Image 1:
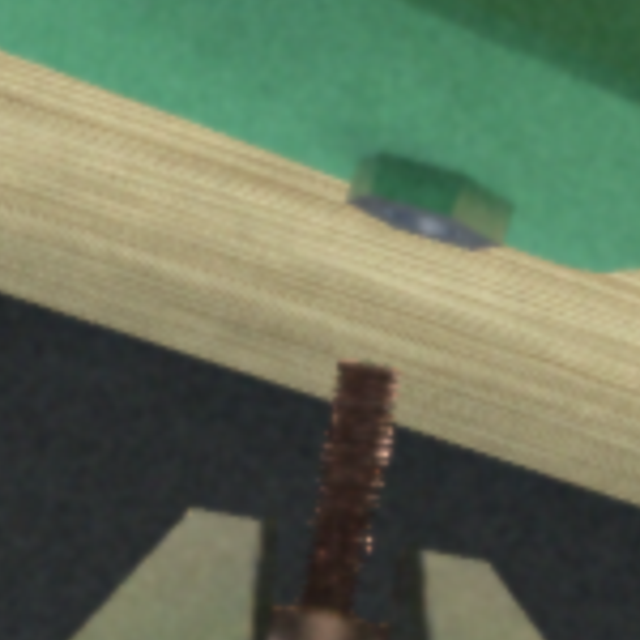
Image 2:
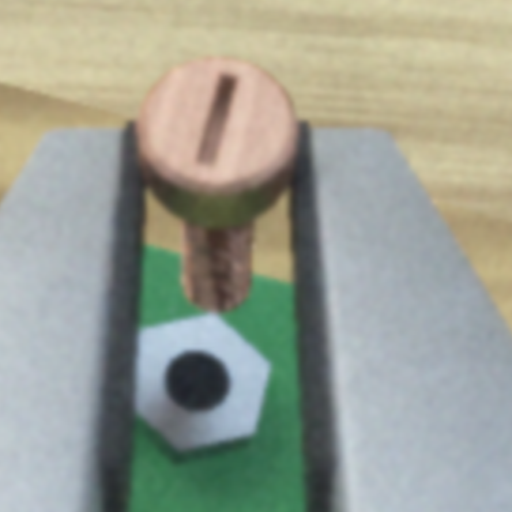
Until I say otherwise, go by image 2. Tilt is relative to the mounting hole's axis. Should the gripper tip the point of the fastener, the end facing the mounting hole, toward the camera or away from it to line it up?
Toward the camera

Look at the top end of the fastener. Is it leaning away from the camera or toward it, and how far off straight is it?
Toward the camera, 4 degrees

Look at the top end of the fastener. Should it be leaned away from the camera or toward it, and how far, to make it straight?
Away from the camera, 4 degrees

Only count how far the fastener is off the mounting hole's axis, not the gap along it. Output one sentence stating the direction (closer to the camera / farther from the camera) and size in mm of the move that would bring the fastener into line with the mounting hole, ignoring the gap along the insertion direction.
Move it 3 mm closer to the camera.

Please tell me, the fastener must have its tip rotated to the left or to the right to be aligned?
To the left.

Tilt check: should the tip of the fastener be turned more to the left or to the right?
left

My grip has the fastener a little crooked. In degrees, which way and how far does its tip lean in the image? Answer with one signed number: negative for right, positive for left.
-7°
